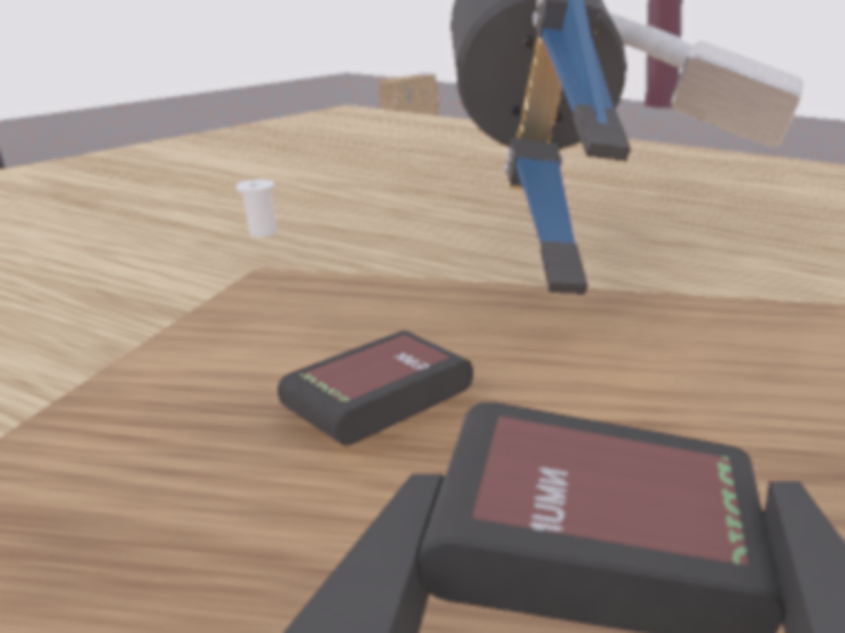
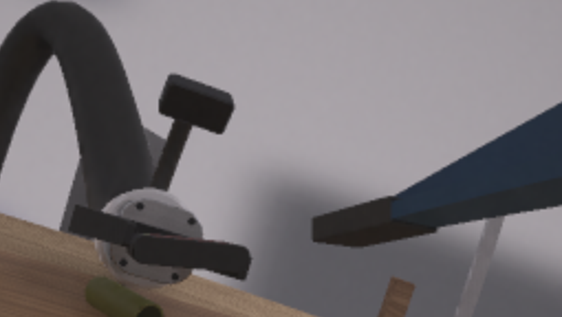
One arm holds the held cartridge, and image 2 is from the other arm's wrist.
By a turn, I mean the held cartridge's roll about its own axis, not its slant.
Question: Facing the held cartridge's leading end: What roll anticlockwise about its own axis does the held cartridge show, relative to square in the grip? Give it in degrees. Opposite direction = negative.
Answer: +10.5
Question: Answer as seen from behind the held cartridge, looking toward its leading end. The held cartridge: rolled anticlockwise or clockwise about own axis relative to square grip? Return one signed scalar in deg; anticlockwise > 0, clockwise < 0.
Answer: -10.5
